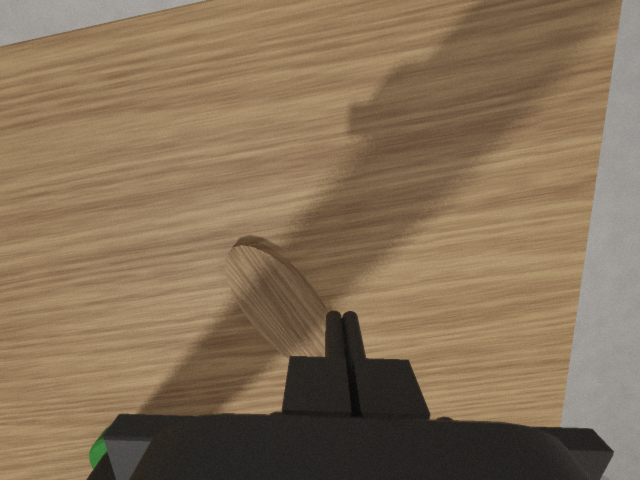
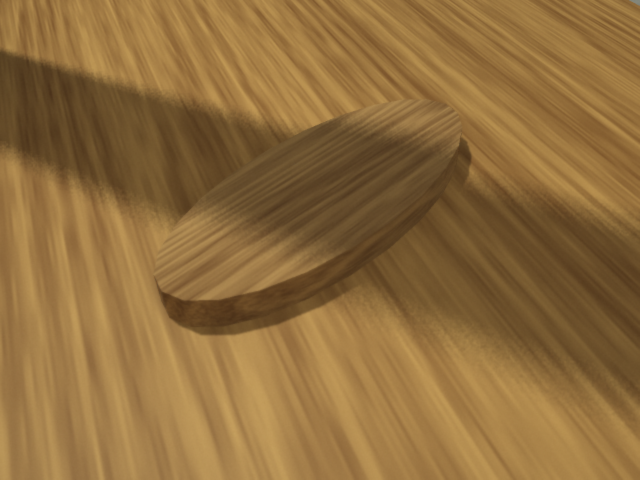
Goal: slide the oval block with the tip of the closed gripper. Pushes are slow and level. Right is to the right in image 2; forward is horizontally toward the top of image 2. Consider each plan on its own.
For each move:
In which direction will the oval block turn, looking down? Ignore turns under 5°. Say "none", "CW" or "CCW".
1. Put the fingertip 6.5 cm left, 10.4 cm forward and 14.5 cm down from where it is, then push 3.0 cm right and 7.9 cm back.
CW
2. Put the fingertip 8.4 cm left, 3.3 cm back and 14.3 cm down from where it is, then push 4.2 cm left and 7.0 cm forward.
CW
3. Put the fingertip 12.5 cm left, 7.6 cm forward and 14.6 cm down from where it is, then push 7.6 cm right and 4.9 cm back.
CW
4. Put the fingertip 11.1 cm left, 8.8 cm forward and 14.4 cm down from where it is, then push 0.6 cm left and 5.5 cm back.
CCW
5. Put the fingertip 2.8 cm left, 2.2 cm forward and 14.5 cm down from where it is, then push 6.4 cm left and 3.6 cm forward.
CCW
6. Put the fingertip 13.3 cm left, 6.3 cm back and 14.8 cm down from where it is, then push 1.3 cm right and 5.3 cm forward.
CW
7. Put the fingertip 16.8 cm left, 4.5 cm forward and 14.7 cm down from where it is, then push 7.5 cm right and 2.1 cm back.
none
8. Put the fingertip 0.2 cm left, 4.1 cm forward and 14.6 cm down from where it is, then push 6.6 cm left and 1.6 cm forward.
CCW
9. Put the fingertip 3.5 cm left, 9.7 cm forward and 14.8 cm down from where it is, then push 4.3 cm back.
CW
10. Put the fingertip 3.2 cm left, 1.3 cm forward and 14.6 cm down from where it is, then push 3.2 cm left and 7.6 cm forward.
CCW
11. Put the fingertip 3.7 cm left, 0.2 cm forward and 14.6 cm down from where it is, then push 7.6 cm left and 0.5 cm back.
CW
